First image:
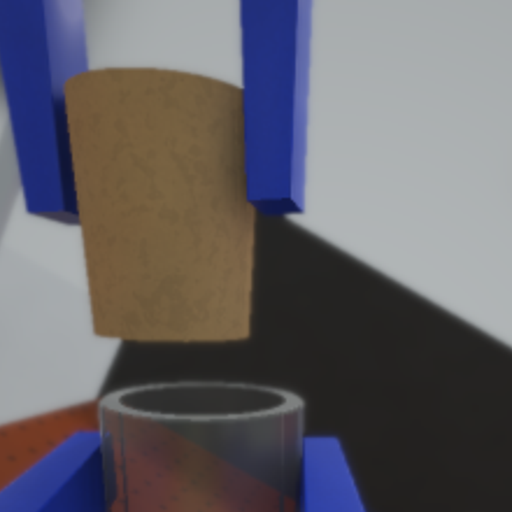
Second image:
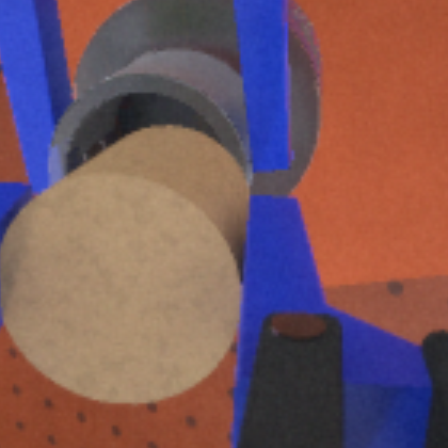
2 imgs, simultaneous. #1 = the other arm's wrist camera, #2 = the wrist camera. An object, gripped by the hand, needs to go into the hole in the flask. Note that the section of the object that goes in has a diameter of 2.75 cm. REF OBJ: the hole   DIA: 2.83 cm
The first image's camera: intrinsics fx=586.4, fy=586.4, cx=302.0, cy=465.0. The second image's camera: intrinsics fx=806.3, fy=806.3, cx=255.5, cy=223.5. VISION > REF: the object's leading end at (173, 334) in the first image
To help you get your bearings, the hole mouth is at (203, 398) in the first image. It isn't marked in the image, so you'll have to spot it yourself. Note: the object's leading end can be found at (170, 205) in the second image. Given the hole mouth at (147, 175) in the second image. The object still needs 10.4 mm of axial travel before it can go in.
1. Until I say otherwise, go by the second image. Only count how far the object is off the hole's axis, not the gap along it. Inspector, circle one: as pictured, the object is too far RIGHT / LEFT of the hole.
Right
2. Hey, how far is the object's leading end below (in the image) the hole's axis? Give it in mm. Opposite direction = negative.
2.1
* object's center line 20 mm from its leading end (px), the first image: (169, 208)
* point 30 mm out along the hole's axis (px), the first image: (200, 209)
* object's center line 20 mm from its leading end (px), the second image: (144, 249)
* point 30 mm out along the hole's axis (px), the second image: (101, 232)
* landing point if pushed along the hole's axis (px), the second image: (181, 188)
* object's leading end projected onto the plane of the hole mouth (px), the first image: (175, 394)
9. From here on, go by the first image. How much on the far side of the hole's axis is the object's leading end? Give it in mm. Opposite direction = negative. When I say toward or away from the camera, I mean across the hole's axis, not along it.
3.7
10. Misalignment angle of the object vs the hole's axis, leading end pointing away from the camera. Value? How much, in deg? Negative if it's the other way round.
0
